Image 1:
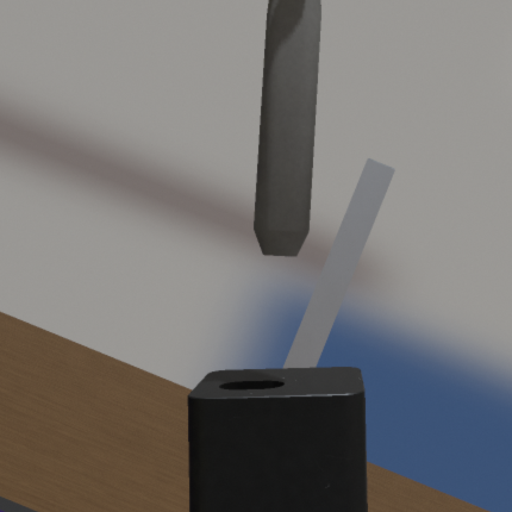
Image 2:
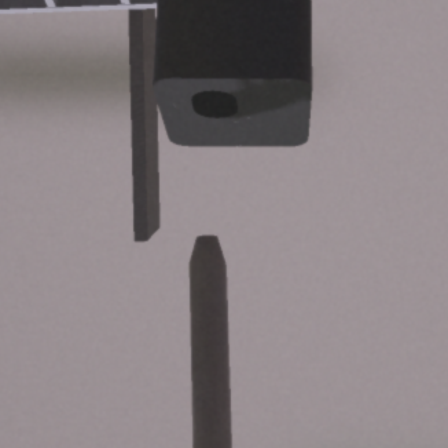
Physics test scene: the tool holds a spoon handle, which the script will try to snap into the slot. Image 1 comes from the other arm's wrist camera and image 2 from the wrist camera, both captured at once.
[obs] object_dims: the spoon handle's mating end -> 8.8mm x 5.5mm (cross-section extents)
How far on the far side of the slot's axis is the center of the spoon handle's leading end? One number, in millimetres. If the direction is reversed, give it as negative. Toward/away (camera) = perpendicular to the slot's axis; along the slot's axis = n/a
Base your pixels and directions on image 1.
-1
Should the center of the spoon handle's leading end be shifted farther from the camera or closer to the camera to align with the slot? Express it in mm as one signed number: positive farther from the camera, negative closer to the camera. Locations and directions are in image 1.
1
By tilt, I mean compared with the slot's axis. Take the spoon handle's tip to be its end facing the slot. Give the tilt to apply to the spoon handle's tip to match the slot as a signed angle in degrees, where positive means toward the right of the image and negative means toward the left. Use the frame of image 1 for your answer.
+4.6°
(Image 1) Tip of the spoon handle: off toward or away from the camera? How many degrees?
Toward, 2.4°
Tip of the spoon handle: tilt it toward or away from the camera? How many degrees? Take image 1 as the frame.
Away, 2.4°
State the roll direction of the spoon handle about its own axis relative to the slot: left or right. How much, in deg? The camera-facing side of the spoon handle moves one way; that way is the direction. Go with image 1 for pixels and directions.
0.0°
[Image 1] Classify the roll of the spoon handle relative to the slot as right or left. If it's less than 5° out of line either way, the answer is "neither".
neither
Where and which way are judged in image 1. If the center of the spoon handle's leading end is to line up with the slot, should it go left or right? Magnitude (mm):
left, 5 mm
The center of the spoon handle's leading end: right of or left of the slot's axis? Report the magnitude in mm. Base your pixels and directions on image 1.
right, 5 mm
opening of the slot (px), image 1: (251, 385)
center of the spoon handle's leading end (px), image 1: (279, 255)
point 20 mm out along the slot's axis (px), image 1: (249, 257)
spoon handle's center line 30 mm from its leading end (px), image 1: (291, 68)
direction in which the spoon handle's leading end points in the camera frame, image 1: [-0.05, 1.00, -0.08]
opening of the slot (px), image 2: (214, 104)
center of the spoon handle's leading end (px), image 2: (207, 238)
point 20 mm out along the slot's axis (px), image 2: (211, 228)
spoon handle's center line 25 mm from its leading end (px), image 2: (211, 405)
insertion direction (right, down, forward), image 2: [-0.01, -0.95, 0.33]
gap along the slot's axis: 20 mm
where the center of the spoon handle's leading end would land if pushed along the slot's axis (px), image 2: (211, 117)
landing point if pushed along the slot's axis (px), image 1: (282, 385)
